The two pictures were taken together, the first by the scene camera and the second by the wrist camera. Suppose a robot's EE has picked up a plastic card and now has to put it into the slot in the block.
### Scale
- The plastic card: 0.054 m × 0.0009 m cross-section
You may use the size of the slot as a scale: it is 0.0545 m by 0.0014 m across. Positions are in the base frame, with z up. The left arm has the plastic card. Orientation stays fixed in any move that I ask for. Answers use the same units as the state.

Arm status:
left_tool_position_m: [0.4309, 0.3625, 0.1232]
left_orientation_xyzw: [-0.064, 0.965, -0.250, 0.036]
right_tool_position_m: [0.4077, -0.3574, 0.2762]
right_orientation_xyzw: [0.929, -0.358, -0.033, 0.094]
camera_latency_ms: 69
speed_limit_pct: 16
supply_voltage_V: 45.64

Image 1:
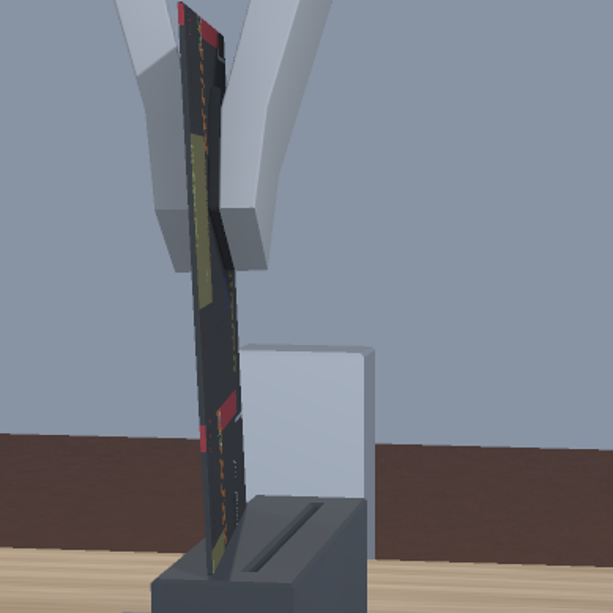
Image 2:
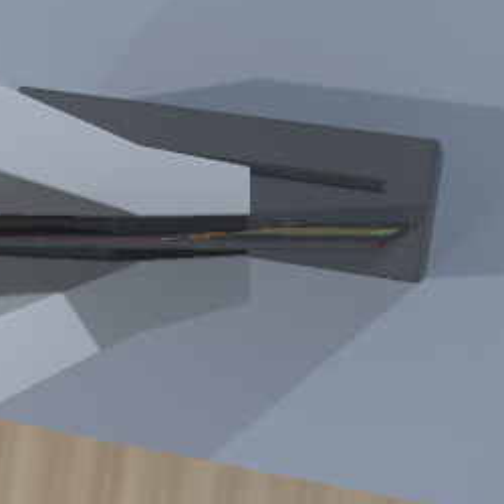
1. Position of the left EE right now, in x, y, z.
[0.4309, 0.3625, 0.1232]
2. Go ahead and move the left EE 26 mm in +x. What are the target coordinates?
[0.4569, 0.3625, 0.1232]
